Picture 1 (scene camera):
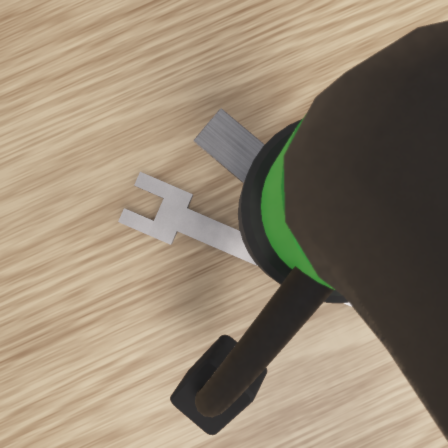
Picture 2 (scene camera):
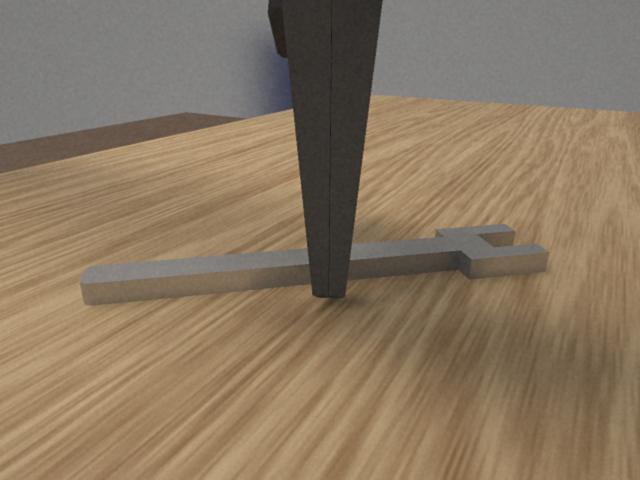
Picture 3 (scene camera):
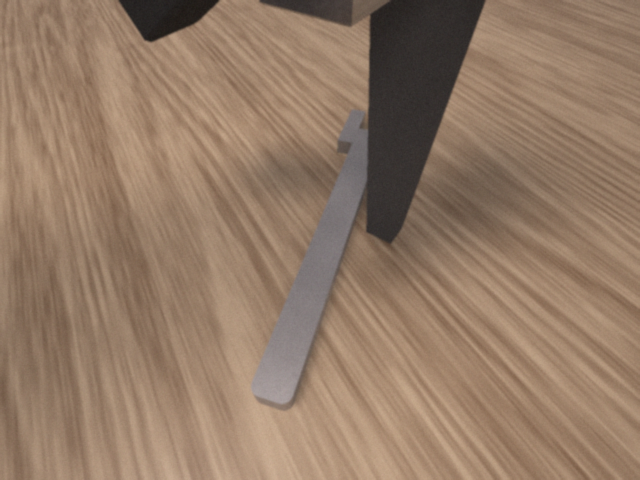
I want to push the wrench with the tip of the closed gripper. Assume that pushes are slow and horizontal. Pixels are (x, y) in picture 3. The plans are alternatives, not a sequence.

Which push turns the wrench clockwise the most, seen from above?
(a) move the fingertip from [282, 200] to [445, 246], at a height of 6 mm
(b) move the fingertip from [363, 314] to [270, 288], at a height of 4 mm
(b)
